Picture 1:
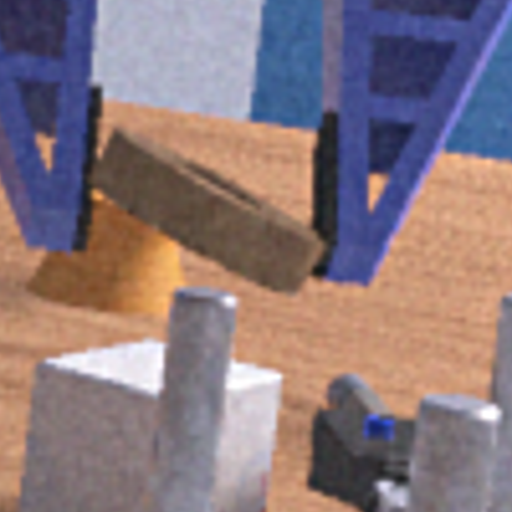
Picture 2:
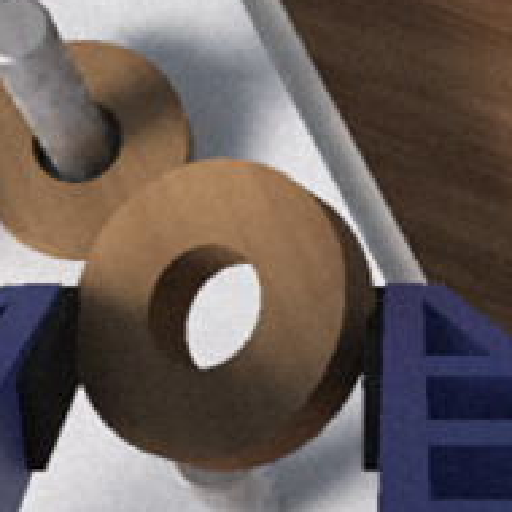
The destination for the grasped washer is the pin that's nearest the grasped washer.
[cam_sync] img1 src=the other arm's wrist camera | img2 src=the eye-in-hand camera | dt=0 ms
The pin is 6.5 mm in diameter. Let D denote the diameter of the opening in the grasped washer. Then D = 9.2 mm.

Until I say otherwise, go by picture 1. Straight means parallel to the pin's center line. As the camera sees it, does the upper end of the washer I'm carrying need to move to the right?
No
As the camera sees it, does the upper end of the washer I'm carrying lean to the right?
Yes
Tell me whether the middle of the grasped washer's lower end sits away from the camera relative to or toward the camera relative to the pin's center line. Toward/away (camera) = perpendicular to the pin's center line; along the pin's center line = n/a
toward
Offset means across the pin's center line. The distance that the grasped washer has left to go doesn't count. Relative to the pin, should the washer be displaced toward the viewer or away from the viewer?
Away from the viewer
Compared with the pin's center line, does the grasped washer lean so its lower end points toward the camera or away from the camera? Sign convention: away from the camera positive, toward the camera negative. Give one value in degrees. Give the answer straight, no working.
-3
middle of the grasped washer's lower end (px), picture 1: (191,237)
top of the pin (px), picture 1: (205,292)
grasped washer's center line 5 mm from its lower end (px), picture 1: (216,191)
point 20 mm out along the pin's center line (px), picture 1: (229,90)
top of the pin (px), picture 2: (210,452)
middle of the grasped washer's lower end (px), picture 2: (240,323)
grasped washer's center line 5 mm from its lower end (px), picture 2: (208,308)
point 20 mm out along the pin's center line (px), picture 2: (172,400)
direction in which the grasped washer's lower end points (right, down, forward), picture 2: [0.37, 0.27, 0.89]
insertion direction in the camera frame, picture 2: [0.00, 0.30, 0.95]
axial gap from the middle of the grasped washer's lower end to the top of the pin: 7 mm
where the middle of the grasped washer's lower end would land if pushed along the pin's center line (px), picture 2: (248,343)
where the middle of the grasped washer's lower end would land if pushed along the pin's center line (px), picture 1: (183,306)
